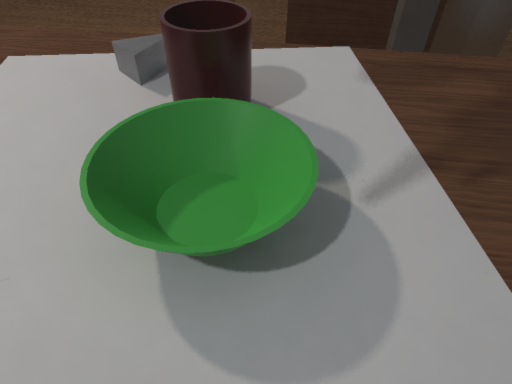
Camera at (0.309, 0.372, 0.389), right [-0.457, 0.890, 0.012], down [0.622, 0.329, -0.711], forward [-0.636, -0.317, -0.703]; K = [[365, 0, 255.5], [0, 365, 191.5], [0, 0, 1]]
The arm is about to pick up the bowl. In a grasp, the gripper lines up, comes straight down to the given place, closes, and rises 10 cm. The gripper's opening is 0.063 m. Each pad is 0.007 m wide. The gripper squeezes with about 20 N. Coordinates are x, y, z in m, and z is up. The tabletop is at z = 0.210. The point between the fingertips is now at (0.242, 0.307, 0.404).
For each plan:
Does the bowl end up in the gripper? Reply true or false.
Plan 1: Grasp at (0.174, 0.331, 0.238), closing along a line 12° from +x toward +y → false
